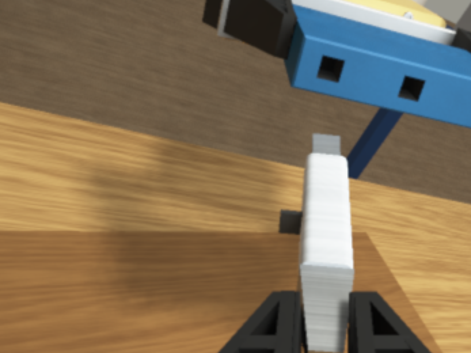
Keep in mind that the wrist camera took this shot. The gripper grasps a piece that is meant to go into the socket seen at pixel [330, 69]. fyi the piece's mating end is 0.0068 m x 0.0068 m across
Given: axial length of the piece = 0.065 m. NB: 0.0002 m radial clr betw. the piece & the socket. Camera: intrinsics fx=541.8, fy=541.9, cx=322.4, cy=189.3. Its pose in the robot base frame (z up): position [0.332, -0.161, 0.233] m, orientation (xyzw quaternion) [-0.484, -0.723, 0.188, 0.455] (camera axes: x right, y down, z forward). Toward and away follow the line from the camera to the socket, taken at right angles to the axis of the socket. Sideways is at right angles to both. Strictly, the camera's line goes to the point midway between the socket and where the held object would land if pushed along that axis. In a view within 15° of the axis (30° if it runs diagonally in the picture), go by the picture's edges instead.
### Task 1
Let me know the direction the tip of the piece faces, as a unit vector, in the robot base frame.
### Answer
[-0.99, -0.13, 0.01]
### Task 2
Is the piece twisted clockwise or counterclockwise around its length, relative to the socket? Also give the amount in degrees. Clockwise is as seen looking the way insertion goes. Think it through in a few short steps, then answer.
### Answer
Across its tip, its midline runs from (311, 144) to (337, 146)
Matched to the socket, that would run from (312, 142) to (337, 148)
So it's rolled about 9° counterclockwise
Answer: 9° counterclockwise
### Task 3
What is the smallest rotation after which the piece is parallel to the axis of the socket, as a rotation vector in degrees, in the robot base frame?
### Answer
[1, -10, 3]
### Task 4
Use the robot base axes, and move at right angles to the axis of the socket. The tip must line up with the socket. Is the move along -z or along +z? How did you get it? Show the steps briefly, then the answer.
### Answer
Move right ≈ 9.8 mm, along [-0.26, 0.61, 0.75]
Move farther from the camera ≈ -7.3 mm, along [-0.04, 0.77, -0.64]
z: 9.8 × 0.75 + -7.3 × -0.64 = 12.0 mm
Answer: +z
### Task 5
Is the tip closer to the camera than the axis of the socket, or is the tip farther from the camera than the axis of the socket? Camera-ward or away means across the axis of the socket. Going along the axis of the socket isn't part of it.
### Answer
Farther
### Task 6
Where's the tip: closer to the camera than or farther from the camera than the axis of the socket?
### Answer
Farther
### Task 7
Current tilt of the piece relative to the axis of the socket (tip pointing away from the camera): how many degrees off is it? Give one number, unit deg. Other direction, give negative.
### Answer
-4
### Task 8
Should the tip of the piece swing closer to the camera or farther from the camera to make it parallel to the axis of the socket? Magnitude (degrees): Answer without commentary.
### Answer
4° farther
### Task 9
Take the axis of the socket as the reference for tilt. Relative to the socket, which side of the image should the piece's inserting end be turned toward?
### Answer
Left
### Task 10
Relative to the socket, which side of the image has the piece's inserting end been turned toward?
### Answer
Right
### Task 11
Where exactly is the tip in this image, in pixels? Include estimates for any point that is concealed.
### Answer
(324, 145)
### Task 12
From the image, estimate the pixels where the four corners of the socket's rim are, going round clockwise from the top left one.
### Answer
(322, 54), (345, 60), (338, 83), (316, 77)
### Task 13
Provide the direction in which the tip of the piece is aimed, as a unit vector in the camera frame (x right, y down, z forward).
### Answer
[0.00, -0.59, 0.81]
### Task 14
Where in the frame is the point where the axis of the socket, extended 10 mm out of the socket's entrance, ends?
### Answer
(335, 78)
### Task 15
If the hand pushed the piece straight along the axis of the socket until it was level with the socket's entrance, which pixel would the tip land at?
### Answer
(310, 103)
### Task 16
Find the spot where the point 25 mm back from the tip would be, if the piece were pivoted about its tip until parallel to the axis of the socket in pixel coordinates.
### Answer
(340, 191)
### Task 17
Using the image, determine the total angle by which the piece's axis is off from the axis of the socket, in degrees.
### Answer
11
